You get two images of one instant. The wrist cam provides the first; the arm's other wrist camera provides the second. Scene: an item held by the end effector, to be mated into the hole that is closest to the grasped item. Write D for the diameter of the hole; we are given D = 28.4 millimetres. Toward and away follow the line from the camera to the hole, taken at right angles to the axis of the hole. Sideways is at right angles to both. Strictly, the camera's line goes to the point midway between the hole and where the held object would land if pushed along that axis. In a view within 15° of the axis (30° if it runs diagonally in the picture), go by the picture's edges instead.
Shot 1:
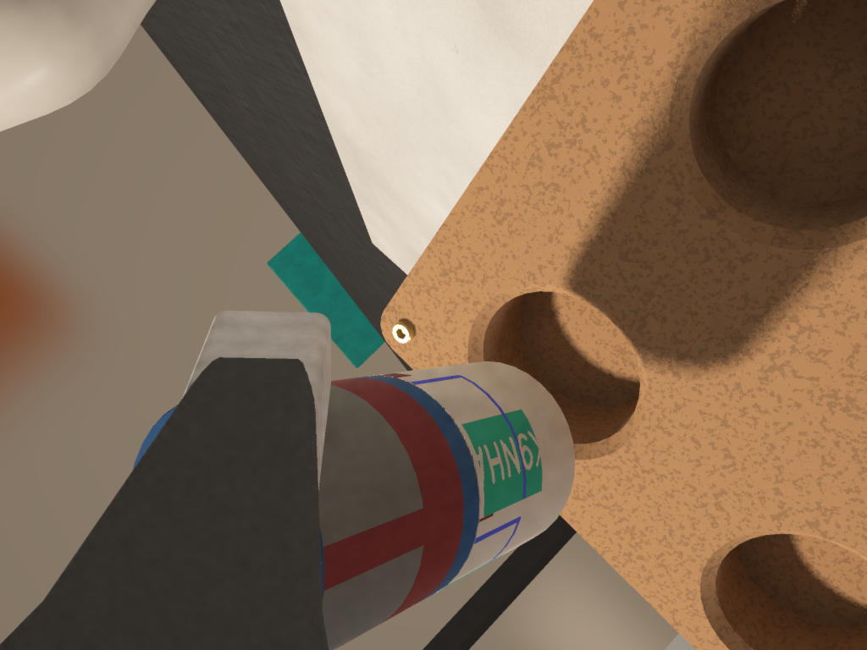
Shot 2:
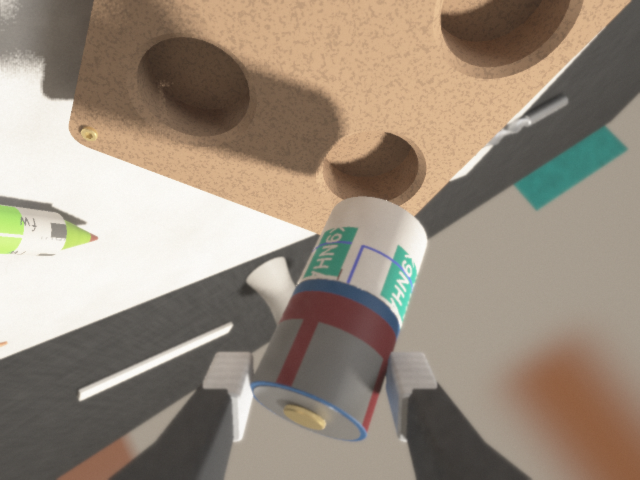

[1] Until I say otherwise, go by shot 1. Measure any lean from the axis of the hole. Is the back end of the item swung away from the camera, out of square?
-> No

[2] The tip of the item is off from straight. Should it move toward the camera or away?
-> toward

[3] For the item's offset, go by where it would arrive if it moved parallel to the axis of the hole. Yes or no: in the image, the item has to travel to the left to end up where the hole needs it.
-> Yes

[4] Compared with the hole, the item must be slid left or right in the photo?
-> Left

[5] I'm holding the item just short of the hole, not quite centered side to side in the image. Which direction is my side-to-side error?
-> Rightward.

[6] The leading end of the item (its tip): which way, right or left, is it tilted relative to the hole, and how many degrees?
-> Right, 14.6°
